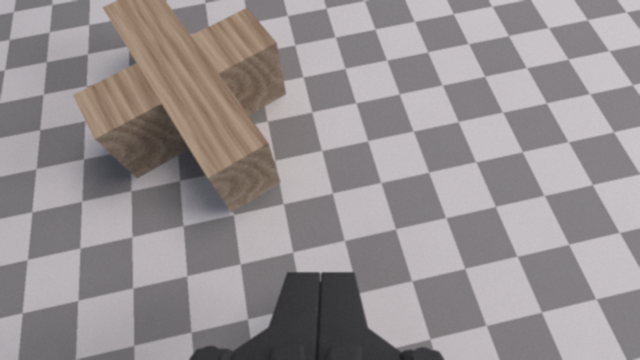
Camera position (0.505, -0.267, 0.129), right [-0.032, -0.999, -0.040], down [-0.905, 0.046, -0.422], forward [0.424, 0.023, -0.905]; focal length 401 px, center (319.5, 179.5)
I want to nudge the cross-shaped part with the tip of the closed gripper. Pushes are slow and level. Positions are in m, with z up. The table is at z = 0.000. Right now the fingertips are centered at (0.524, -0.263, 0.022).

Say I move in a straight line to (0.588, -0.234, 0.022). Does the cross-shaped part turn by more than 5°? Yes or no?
Yes
